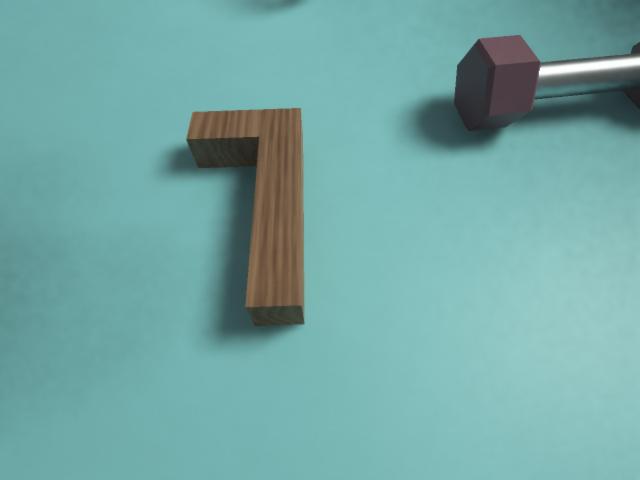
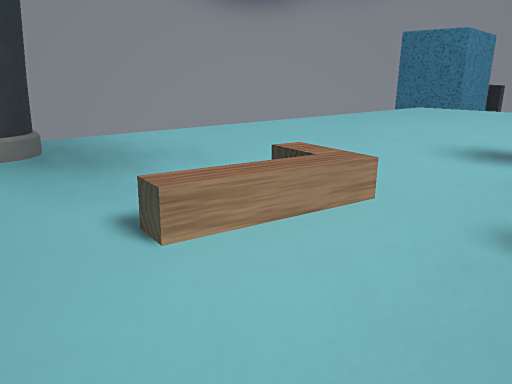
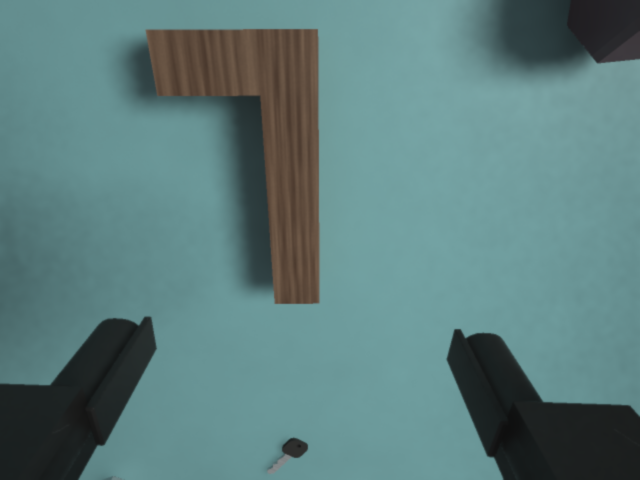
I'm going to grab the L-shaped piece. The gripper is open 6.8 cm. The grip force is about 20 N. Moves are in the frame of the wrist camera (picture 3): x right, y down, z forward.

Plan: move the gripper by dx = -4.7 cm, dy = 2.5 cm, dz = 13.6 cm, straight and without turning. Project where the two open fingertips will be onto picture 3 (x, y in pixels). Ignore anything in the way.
(174, 318) and (290, 323)

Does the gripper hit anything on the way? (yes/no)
no

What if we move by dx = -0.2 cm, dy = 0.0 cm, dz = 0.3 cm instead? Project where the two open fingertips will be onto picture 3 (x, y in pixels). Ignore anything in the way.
(151, 328) and (435, 339)
